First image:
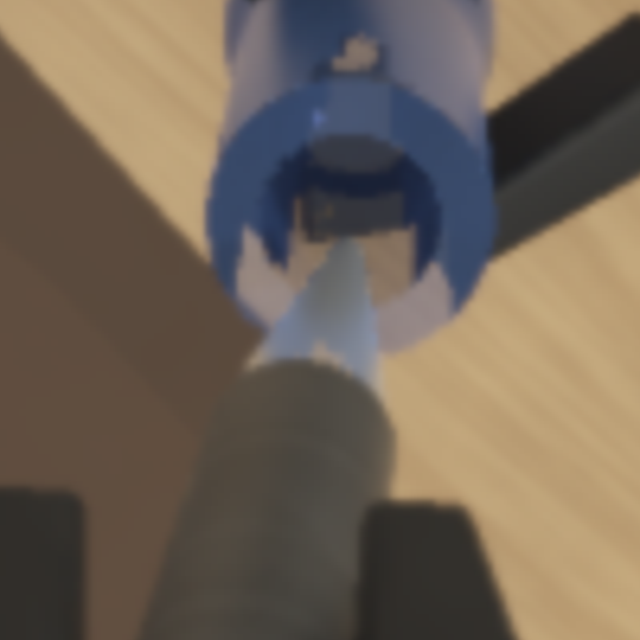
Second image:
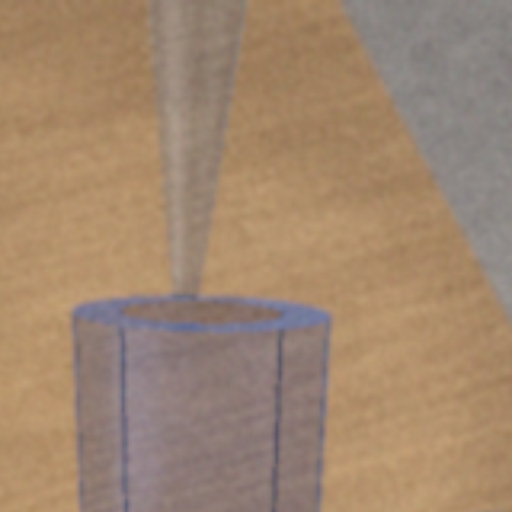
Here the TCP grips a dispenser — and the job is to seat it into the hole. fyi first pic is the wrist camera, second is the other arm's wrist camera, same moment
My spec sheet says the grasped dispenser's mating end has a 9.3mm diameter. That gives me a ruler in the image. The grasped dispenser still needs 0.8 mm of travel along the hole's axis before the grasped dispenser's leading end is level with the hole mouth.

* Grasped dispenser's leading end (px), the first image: (347, 251)
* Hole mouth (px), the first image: (349, 223)
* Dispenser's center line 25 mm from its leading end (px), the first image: (310, 408)
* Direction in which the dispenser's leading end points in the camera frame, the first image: [0.07, -0.49, 0.87]
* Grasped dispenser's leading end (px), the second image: (185, 297)
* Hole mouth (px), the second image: (202, 311)
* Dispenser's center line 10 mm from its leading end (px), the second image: (191, 135)
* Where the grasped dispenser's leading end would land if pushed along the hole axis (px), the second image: (185, 309)
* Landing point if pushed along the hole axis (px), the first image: (348, 247)
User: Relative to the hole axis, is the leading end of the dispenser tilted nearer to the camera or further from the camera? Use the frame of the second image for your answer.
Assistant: Nearer
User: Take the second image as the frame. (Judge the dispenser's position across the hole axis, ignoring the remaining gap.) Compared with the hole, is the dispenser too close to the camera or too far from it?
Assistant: Too far
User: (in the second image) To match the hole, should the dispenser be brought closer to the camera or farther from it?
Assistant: Closer
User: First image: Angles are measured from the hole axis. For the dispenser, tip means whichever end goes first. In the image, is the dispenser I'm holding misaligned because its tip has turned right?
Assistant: Yes
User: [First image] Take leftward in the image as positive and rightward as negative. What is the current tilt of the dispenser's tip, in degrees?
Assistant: -3°
